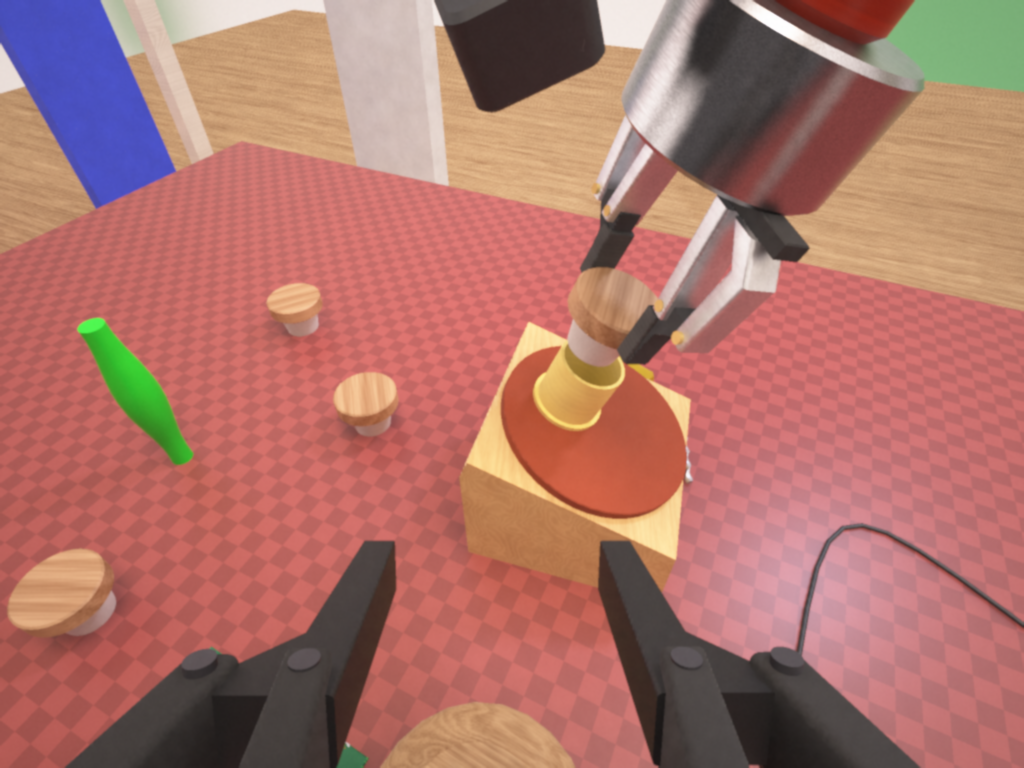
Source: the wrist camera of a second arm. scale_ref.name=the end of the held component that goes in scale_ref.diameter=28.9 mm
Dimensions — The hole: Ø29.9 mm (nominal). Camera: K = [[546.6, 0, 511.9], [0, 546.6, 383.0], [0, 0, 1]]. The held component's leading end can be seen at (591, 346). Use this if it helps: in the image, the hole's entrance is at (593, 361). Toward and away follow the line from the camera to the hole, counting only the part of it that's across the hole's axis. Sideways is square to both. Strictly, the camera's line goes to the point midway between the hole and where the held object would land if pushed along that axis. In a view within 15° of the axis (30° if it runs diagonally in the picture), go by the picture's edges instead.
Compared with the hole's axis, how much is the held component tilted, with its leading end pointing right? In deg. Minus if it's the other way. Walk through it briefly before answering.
Leading end at (591, 346)
30 mm back along its center line: (622, 298)
If it were straight, that would be at (622, 299)
The difference has a component of 1.1 px left
At about 2.41 px/mm, that's 1.1 / 2.41 = 0.5 mm
Its back end leans asin(0.5 / 30) = 1° that way, so its leading end points right
Answer: 1
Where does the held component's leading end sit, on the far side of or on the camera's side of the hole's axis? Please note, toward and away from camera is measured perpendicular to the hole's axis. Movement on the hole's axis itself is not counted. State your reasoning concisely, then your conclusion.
Leading end at (591, 346), hole at (593, 361)
Gap along the axis ≈ 11.1 mm
Pushed straight in, it lands at (581, 361)
Its miss has a component of 6.5 px towards the camera
Scale that way ≈ 1.39 px/mm
Offset = 6.5 / 1.39 = 4.7 mm
Answer: camera's side
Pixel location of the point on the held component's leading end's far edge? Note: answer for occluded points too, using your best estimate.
(600, 333)
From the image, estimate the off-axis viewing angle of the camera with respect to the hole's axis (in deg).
49
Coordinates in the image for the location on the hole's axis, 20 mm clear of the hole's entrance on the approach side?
(612, 333)
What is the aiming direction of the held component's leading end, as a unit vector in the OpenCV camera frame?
[-0.31, 0.61, 0.72]
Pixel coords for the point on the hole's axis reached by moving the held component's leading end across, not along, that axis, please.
(603, 346)
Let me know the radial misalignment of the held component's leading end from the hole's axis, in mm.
6.5
